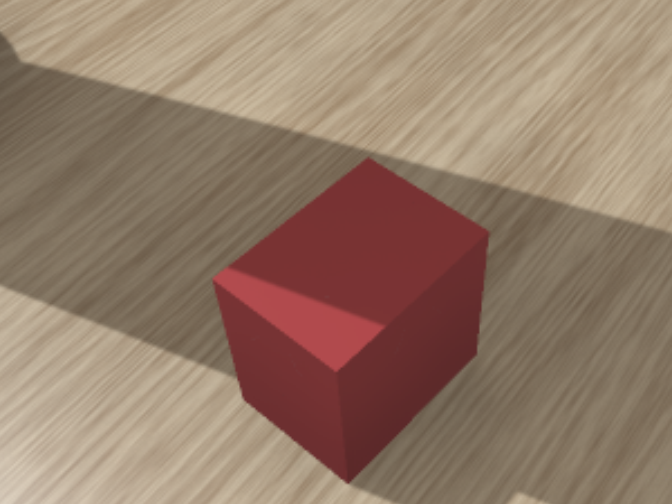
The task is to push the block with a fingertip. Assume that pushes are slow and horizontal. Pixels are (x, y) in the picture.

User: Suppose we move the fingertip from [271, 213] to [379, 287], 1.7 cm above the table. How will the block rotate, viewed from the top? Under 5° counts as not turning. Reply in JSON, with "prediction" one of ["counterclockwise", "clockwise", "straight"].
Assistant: {"prediction": "clockwise"}
